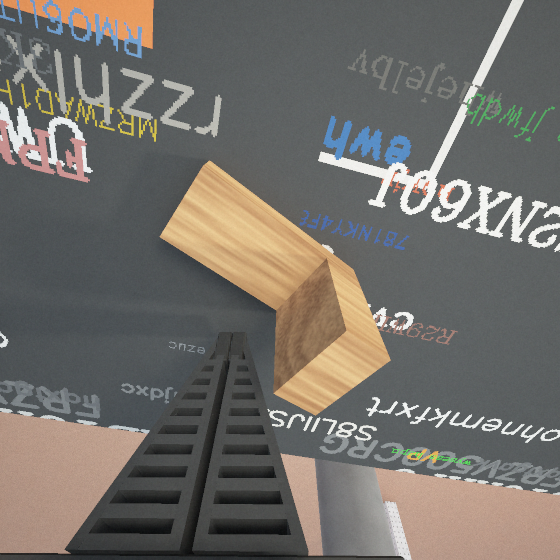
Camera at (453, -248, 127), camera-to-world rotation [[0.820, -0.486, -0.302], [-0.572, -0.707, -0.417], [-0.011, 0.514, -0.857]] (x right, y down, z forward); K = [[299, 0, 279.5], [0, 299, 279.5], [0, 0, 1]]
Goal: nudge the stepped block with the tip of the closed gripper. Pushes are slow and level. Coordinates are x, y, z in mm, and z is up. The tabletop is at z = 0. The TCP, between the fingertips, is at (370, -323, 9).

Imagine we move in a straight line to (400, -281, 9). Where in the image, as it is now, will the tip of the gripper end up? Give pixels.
(224, 252)

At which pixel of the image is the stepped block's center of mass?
(290, 289)

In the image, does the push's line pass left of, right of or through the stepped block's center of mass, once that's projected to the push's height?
Left of it

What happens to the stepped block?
It slides, and turns clockwise by about 20° (seen from above).
